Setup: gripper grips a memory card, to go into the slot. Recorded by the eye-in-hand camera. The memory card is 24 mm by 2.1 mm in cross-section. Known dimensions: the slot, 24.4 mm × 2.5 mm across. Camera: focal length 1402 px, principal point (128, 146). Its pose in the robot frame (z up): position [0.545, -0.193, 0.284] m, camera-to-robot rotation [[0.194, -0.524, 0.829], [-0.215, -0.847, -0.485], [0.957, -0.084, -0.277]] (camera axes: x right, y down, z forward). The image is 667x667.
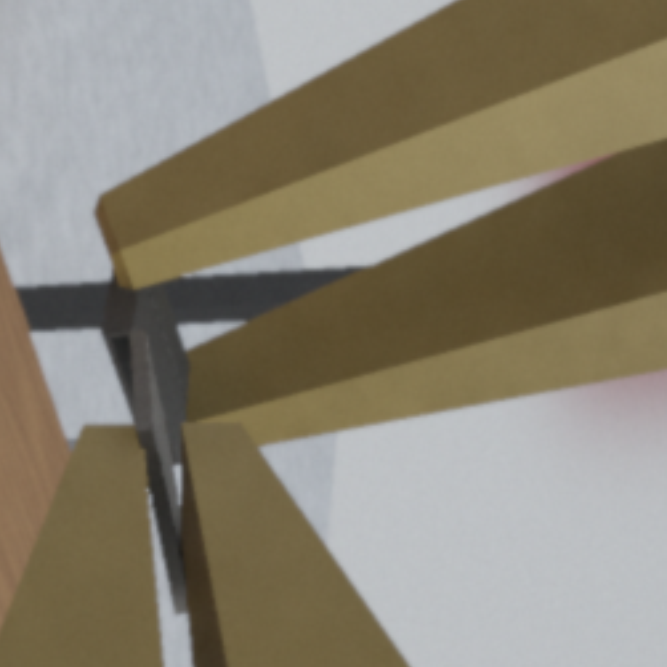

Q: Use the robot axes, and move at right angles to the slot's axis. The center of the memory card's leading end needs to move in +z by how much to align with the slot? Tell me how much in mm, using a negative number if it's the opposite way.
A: -3.6

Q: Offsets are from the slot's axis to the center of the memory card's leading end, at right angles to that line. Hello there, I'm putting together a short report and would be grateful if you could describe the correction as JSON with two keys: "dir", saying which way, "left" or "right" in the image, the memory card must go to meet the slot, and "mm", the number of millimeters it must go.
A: {"dir": "left", "mm": 1.8}

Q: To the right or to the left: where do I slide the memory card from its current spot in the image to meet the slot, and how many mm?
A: To the left, 1.8 mm

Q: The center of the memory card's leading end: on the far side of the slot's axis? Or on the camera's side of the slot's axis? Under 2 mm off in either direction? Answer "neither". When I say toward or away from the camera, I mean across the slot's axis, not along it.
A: camera's side

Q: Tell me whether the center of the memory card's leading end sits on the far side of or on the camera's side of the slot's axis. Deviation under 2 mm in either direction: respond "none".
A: camera's side

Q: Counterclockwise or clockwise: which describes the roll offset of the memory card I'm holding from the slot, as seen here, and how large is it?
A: Clockwise, 4°.

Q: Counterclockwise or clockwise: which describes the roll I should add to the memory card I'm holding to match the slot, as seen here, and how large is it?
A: Counterclockwise, 4°.

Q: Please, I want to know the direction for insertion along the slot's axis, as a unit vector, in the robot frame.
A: [0.99, 0.00, -0.11]

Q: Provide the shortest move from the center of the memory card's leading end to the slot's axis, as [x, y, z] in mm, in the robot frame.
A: [-0.4, -5.5, -3.6]

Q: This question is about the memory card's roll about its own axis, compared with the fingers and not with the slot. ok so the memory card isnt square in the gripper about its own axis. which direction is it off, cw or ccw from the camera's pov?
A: ccw

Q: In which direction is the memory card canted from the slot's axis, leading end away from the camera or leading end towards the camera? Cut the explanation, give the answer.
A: away

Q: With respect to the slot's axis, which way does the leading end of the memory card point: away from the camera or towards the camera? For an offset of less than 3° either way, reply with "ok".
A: away

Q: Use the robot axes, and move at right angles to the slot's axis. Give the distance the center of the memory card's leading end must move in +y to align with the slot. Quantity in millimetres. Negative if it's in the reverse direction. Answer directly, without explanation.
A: -5.5

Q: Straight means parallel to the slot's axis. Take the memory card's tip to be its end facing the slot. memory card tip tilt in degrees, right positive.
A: -5
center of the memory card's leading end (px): (154, 410)
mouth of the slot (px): (142, 401)
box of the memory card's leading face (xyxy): [129, 328, 178, 490]
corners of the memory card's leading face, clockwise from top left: (129, 331), (145, 328), (178, 487), (163, 490)
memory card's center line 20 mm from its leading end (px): (160, 476)
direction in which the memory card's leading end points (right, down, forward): [-0.02, -0.22, 0.97]
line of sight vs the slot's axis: 41°
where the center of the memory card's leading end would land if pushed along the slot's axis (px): (158, 369)
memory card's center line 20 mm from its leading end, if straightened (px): (142, 517)
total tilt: 19°
